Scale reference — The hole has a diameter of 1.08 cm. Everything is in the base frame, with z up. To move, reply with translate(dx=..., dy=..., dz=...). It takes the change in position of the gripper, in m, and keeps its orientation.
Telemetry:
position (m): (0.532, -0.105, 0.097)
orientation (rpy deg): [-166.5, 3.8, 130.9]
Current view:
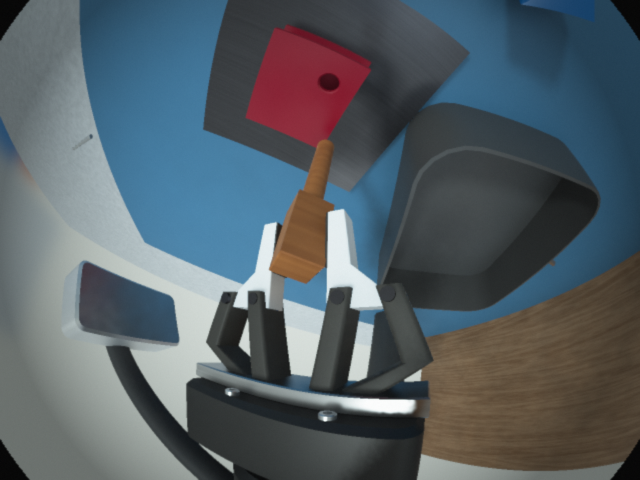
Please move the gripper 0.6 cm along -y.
translate(dx=0.000, dy=-0.006, dz=0.000)
